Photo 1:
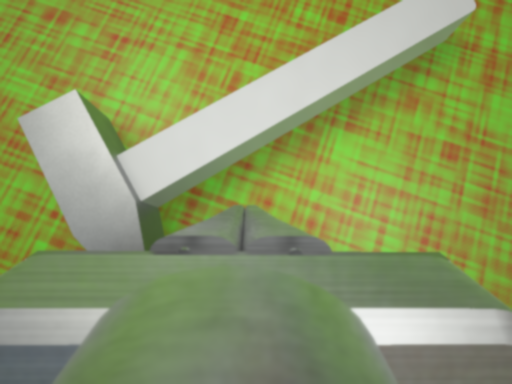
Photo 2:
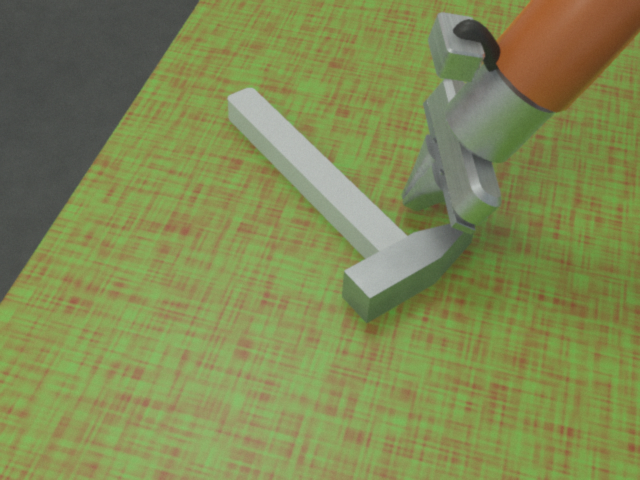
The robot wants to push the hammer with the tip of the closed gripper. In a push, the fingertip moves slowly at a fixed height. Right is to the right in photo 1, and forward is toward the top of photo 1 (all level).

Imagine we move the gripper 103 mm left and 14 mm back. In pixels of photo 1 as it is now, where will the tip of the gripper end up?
(36, 246)

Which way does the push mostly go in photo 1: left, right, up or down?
left

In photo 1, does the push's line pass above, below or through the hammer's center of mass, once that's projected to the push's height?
Below it

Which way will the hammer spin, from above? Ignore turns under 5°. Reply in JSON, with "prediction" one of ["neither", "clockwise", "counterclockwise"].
{"prediction": "clockwise"}
